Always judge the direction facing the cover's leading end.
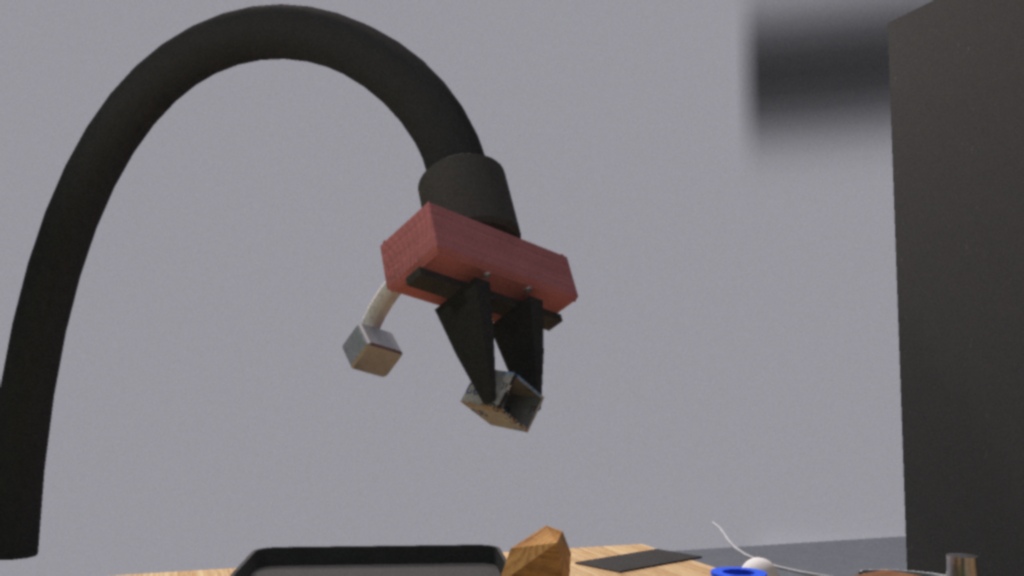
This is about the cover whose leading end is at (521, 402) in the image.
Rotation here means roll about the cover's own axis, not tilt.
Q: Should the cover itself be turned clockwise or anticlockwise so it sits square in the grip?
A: Anticlockwise
